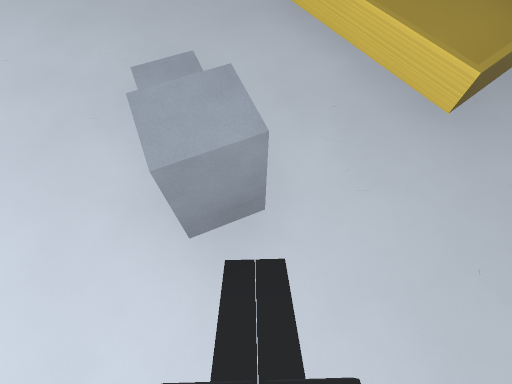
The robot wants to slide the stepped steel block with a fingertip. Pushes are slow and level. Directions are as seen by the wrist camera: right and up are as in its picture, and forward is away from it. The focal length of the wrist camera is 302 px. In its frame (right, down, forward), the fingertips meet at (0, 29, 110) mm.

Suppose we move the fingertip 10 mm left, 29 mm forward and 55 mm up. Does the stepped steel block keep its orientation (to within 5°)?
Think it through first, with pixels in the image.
The push goes from (255, 271) to (234, 135).
In the image, it goes mostly up.
The center of mass is at (197, 141). Projected to the push's height, it's at (191, 120).
The push's line passes right of the center of mass.
Pushing up, right of the center of mass, turns it counterclockwise.
Answer: No

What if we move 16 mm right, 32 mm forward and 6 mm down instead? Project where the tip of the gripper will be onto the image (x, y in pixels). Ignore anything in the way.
(290, 267)

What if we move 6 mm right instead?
(271, 270)
